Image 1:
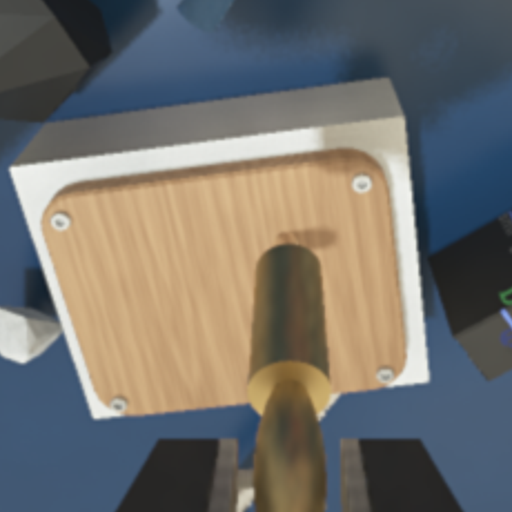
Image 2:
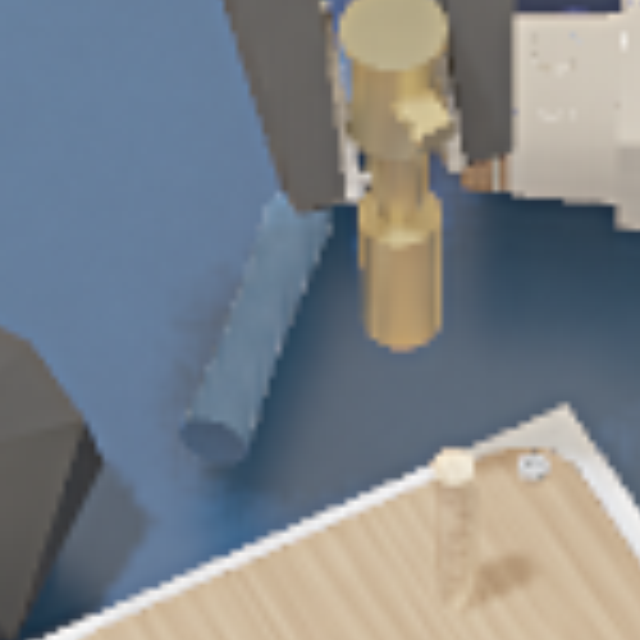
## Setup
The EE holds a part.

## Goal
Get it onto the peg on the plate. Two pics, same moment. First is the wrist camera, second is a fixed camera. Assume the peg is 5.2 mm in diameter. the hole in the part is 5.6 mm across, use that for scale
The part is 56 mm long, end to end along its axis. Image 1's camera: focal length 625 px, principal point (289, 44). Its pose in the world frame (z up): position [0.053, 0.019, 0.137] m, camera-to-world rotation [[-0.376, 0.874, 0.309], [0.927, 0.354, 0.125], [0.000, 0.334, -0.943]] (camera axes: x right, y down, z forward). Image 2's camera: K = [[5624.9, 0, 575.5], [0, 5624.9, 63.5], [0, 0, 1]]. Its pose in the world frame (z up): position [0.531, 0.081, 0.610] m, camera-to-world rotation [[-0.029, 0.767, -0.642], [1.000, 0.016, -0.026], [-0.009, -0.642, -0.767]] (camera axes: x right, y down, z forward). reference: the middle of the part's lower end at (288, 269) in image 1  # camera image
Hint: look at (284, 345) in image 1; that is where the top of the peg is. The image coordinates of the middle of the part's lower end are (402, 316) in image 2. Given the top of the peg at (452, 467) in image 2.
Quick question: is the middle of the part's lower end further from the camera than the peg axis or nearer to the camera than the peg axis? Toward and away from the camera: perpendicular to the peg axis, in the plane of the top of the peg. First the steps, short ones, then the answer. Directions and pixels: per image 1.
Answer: Image 1: leading end at (288, 269), peg at (284, 345)
Image 2: leading end at (402, 316), peg at (452, 467)
Let g be the gap along the axis, d the offset away from image 1's camera, and s the offset to the right in image 1
s ≈ 0.6 mm
In image 1 it looks -10.3 mm out along the axis: 0.71 g + 0.7 d = -10.3
In image 2 it looks 18.7 mm out along the axis: 0.59 g - 0.77 d + 0.24 s = 18.7
Solving: g = 5.3 mm, d = -20.1 mm
=> Nearer

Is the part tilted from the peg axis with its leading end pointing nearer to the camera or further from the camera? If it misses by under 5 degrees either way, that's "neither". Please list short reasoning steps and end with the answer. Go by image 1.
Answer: If it were straight, the part would be seen about 39° from end-on
It's seen about 41° from end-on
Its back end leans 41 - 39 = 2° further from the camera, so its leading end points nearer to the camera
=> neither

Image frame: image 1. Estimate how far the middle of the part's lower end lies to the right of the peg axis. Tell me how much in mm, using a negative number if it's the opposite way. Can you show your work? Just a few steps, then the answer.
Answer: Leading end at (288, 269), peg at (284, 345)
Gap along the axis ≈ 5.3 mm
Pushed straight on, it lands at (288, 246)
Its miss has a component of 3.4 px to the right
Scale that way ≈ 6.1 px/mm
Offset = 3.4 / 6.1 = 0.6 mm
=> +0.6
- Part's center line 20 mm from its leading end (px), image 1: (289, 383)
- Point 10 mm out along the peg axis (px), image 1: (284, 396)
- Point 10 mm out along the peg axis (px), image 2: (450, 418)
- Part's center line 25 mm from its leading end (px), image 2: (398, 193)
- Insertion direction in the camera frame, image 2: [0.01, 0.64, 0.77]
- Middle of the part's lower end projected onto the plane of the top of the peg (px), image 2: (404, 343)
